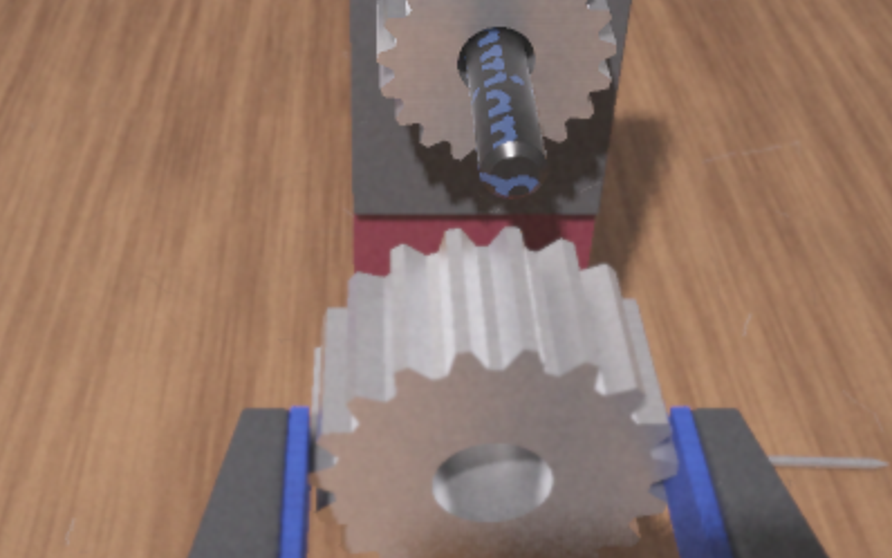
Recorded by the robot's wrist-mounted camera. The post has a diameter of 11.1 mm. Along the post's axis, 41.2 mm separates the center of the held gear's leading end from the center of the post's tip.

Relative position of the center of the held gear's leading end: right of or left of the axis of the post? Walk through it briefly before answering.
Leading end at (479,358), post at (514,176)
Gap along the axis ≈ 41.2 mm
Pushed straight on, it lands at (461,183)
Its miss has a component of 53.5 px left
Scale that way ≈ 6.27 px/mm
Offset = 53.5 / 6.27 = 8.5 mm
Final answer: left
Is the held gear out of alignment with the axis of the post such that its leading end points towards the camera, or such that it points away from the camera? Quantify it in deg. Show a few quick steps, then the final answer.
Leading end at (479,358)
20 mm back along its center line: (490,471)
If it were straight, that would be at (490,471)
The difference has a component of 0.1 px away from the camera
At about 5.5 px/mm, that's 0.1 / 5.5 = 0.0 mm
Its rear end leans asin(0.0 / 20) = 0° that way
Final answer: 0 degrees
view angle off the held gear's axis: 43 degrees
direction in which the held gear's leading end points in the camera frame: [0.00, -0.65, 0.76]
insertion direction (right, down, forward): [0.00, -0.65, 0.76]
